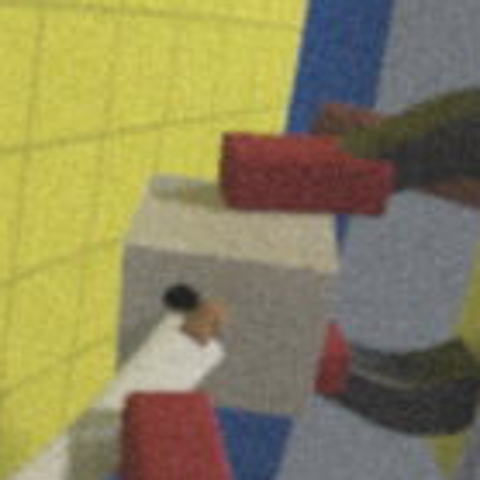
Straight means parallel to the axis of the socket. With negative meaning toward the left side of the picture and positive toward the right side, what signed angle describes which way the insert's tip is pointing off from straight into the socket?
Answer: +18°

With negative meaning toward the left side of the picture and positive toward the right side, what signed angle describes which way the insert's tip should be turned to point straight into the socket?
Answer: -18°

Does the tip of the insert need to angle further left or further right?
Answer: Further left

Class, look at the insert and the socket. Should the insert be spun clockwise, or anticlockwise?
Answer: anticlockwise

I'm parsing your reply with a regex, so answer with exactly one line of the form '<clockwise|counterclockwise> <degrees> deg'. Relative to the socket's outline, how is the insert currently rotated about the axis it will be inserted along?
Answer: clockwise 20 deg

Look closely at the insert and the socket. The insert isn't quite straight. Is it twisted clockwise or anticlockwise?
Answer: clockwise

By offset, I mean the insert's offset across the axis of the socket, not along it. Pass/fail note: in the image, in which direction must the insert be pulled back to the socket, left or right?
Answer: Left

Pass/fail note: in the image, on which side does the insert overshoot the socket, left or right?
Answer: Right

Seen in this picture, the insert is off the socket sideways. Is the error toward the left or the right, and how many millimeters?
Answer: Toward the right, 5 mm
